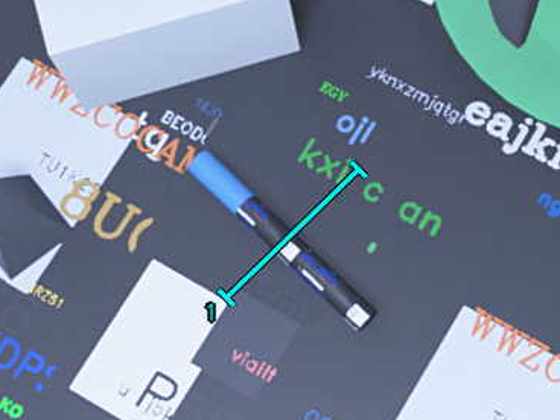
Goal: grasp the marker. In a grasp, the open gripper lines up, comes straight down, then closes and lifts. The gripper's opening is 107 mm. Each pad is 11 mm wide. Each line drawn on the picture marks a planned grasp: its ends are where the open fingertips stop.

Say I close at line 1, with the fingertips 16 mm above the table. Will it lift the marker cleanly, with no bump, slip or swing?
No.
